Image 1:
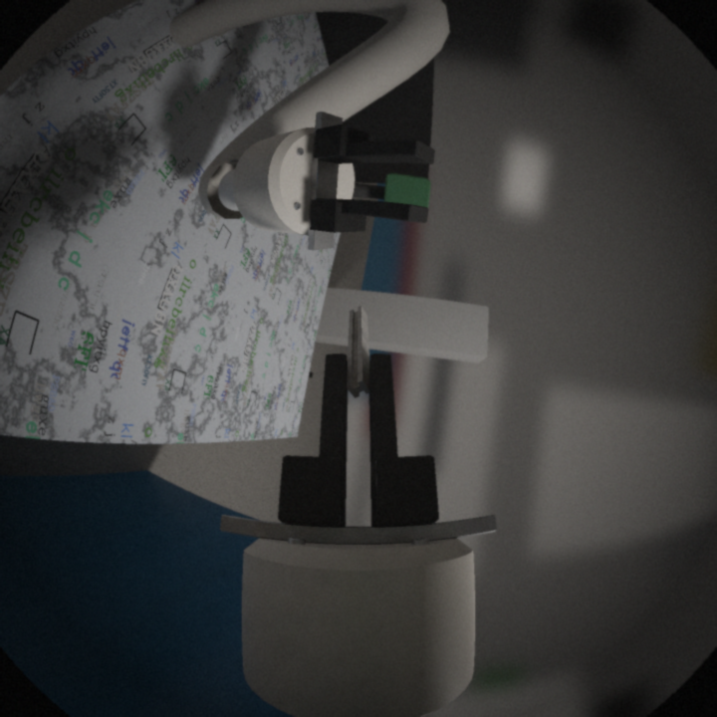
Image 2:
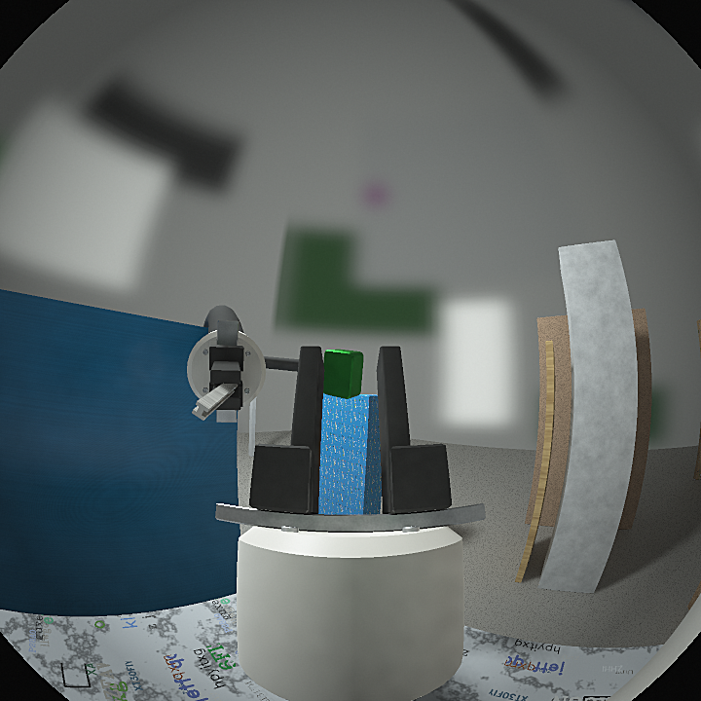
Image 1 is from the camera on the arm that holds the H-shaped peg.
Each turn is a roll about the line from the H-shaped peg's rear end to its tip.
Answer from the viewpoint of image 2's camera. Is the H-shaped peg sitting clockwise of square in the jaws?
yes
